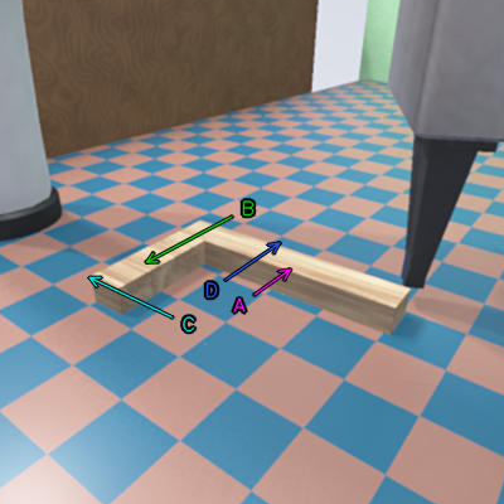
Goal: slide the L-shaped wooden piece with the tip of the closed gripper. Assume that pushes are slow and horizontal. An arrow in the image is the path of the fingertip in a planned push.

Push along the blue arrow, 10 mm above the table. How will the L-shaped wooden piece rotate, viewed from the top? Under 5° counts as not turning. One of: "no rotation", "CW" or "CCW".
no rotation
